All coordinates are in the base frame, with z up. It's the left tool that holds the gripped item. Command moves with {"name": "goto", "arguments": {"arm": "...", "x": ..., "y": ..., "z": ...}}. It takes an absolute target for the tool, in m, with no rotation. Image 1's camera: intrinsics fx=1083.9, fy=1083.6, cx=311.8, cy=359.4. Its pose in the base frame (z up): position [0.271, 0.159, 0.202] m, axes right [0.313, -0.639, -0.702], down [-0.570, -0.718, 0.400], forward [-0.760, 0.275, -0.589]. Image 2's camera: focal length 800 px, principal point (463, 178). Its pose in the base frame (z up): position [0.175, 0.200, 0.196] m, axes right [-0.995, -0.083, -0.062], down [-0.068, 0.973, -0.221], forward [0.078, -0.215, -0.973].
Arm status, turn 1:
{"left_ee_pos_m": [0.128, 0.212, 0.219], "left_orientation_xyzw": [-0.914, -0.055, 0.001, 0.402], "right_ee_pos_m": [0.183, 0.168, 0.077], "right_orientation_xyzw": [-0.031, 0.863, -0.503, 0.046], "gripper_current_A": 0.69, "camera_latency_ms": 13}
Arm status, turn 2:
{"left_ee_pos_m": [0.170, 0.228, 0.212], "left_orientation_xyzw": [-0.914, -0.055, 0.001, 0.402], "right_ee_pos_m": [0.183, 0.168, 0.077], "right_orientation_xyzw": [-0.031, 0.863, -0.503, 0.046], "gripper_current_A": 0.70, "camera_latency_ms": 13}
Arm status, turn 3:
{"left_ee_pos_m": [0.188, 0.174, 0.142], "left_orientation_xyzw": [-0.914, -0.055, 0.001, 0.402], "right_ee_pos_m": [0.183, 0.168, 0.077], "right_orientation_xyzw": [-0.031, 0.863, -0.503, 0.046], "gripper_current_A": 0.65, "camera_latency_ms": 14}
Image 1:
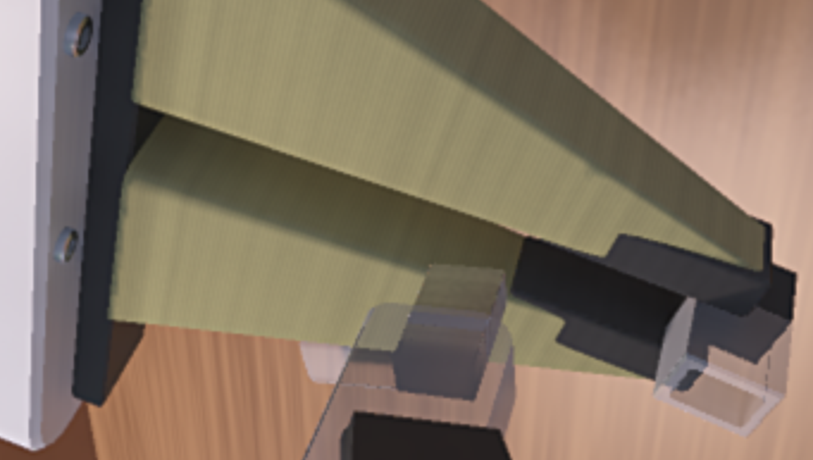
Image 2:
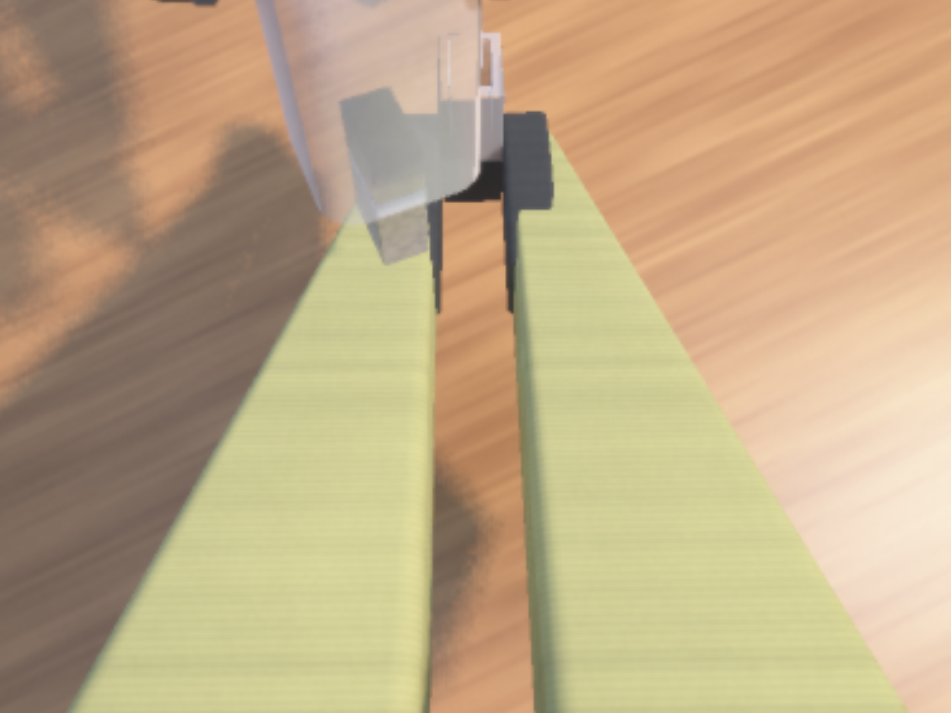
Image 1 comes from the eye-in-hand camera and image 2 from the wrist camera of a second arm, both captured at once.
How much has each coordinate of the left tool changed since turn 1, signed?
[0.060, -0.038, -0.077]
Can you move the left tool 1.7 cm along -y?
{"name": "goto", "arguments": {"arm": "left", "x": 0.188, "y": 0.157, "z": 0.142}}
